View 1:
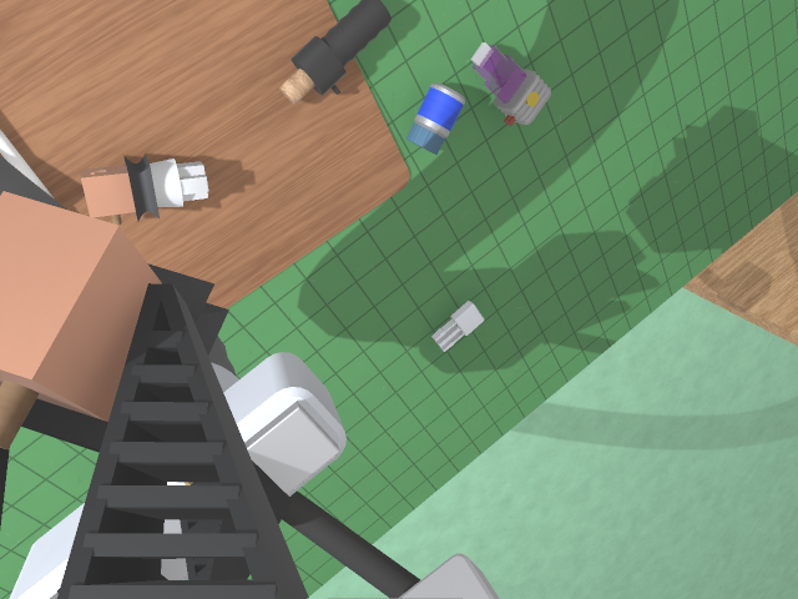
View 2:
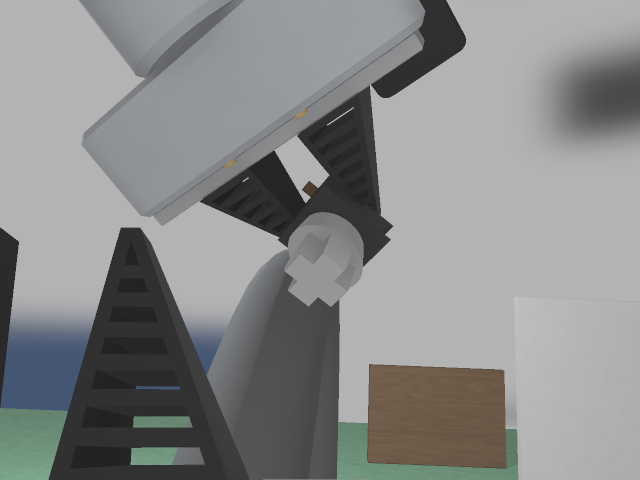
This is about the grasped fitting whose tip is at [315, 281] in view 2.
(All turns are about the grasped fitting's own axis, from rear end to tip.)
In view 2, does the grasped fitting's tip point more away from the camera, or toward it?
Toward
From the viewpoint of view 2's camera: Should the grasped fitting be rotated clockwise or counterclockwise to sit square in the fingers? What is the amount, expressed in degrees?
17° clockwise
